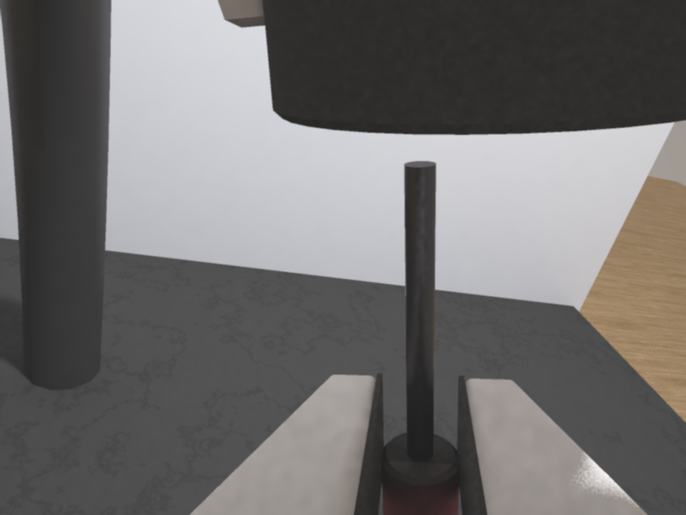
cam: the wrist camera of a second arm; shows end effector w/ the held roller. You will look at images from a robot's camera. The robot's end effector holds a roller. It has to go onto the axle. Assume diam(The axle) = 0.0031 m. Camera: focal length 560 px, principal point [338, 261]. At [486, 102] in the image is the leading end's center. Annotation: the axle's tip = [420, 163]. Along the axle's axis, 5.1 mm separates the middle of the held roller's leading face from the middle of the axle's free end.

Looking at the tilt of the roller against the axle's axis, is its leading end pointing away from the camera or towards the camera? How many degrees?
0 deg

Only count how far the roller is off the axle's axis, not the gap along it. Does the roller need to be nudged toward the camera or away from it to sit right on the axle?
Toward it

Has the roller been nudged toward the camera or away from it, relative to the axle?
Away from it

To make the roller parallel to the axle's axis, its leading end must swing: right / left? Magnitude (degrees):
0 deg

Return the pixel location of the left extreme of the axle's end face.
[404, 164]

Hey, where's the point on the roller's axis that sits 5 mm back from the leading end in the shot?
[488, 49]

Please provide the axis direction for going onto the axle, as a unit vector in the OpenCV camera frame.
[0.05, 0.93, 0.36]

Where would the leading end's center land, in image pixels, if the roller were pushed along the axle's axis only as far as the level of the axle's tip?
[484, 154]

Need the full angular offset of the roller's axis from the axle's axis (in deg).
0
